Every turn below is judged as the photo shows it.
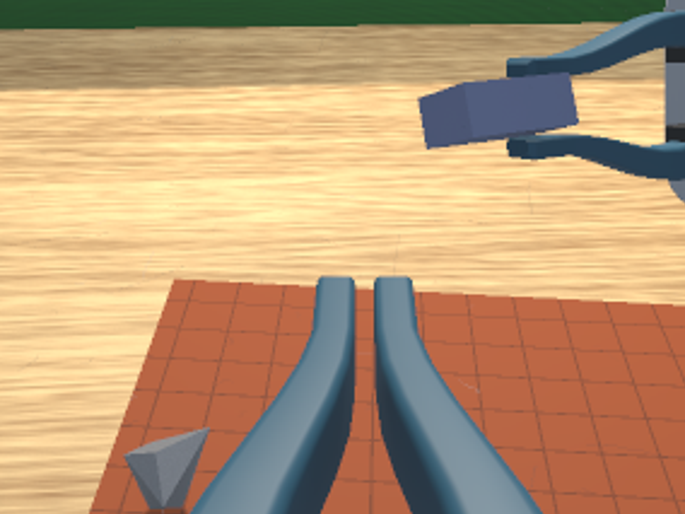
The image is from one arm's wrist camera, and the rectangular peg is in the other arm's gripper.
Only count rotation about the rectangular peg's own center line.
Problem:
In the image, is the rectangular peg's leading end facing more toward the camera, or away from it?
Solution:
Toward
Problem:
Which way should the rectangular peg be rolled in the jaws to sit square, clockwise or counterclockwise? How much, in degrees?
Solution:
Clockwise, 13.3 degrees
